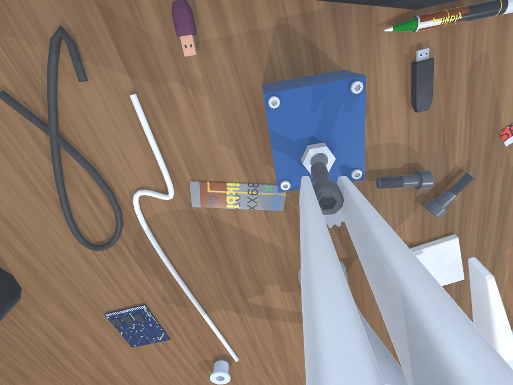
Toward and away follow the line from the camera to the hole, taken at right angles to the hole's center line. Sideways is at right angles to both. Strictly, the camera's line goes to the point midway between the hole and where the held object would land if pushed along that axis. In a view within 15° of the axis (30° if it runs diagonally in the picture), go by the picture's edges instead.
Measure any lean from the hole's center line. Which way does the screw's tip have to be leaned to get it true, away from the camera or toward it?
Toward

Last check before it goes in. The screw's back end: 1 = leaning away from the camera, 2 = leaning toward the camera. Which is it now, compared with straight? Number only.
2

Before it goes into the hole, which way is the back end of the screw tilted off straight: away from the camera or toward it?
The back end is tilted 3.2° toward the camera.

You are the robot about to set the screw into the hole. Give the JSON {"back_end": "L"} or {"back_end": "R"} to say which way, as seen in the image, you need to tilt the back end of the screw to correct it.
{"back_end": "R"}

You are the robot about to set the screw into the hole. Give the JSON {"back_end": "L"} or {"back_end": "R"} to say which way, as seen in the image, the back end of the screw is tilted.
{"back_end": "L"}

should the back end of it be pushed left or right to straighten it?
right

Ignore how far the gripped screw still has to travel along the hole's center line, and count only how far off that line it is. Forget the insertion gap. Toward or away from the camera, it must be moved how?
Toward the camera

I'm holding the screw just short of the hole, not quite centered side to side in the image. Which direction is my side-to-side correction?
Rightward.
